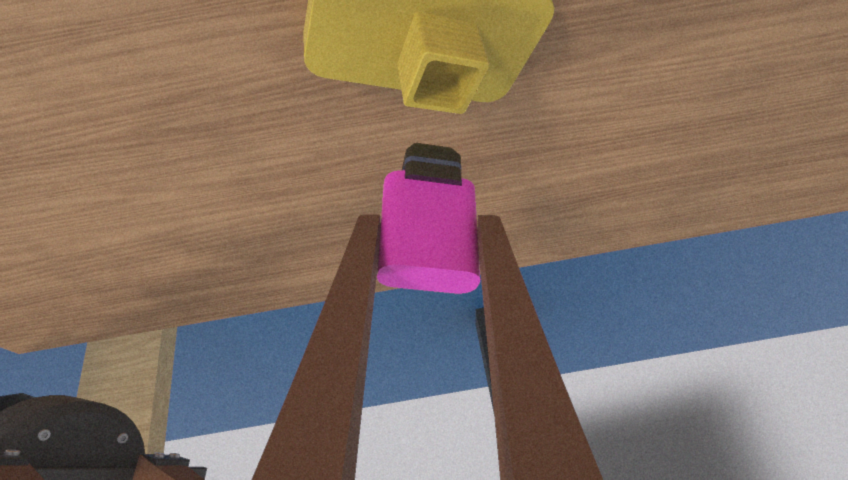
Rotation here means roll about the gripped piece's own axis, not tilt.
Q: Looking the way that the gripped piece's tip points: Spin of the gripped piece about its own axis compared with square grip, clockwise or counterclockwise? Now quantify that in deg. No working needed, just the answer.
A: clockwise, 11 deg

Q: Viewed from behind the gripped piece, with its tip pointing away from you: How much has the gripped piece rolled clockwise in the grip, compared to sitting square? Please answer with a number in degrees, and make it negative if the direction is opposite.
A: 11

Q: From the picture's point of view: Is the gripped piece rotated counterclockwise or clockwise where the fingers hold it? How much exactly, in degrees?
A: clockwise, 11 deg
